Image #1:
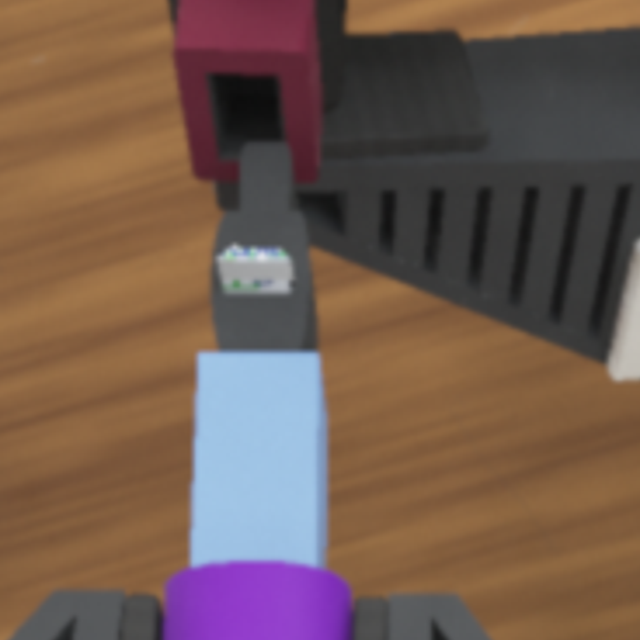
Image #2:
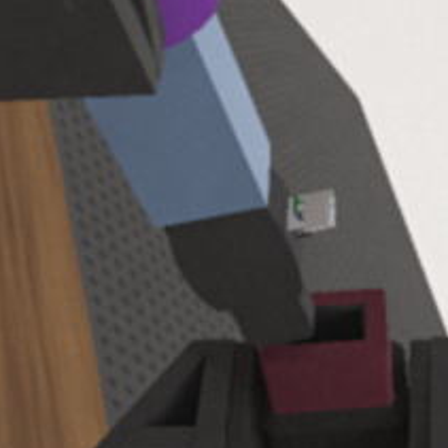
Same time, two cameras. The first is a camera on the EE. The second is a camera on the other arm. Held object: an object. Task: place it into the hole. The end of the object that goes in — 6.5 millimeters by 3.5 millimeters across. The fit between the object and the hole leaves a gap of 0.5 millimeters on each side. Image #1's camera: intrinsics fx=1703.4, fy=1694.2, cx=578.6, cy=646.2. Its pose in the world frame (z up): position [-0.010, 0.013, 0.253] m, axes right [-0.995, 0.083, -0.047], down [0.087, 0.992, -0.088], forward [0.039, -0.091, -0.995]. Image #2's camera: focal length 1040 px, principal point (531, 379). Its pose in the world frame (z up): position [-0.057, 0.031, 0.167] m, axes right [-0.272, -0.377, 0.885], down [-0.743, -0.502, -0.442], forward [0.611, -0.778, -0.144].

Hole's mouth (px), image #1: (248, 119)
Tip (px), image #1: (270, 164)
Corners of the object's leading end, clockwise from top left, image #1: (246, 141), (286, 142), (292, 187), (254, 186)
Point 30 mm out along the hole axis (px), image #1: (218, 454)
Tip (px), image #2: (284, 331)
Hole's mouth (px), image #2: (324, 324)
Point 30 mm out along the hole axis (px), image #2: (278, 51)
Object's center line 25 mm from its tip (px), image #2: (183, 122)
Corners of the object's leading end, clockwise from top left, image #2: (258, 326), (311, 315), (311, 337), (257, 347)
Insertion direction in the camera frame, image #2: [-0.03, 0.66, 0.75]
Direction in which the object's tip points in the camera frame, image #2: [0.13, 0.62, 0.77]
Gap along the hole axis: 1 mm
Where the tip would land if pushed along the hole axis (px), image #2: (285, 336)
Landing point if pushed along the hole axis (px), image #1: (270, 158)
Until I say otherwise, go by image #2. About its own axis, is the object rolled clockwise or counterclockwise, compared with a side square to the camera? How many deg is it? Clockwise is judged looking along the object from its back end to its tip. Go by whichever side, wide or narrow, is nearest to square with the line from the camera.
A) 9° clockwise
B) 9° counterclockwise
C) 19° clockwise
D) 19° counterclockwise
C
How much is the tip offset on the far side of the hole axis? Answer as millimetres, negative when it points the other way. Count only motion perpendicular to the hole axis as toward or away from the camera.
-1
